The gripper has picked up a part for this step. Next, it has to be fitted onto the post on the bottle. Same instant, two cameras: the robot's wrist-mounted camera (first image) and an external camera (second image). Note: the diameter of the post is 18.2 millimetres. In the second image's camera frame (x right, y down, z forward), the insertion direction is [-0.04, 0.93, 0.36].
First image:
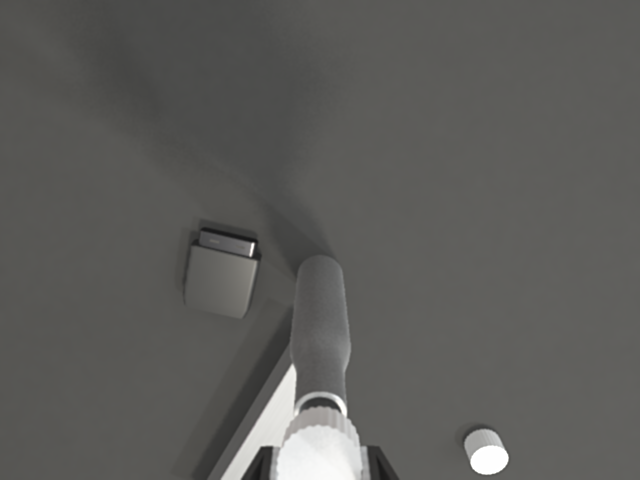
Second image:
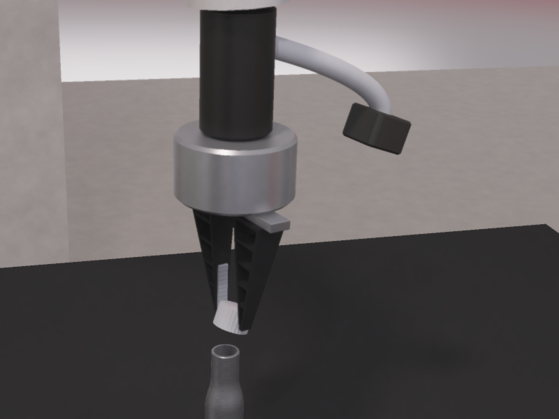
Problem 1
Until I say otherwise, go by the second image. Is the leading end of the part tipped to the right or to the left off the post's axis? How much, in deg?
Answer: left, 17°

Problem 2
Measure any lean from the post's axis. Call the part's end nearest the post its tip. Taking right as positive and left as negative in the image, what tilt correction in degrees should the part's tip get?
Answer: 17°

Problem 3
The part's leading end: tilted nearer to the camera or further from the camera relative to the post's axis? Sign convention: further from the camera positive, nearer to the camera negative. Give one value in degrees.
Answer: -13

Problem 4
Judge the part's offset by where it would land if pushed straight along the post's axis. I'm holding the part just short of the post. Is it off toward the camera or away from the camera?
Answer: It's off away from the camera.

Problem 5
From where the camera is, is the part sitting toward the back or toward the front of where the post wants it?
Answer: back

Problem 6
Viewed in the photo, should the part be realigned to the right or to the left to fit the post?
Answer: Left
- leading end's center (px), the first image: [320, 444]
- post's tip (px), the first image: [320, 414]
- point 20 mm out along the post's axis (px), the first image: [320, 463]
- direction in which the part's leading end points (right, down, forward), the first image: [0.03, 0.01, 1.00]
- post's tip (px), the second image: [225, 350]
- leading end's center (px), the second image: [230, 327]
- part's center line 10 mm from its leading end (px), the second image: [235, 313]
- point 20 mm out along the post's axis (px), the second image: [225, 322]
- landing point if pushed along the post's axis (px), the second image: [229, 349]
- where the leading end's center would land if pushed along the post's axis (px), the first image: [320, 407]

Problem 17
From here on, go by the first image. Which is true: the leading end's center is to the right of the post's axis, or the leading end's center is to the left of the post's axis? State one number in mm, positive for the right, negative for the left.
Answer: 0.2
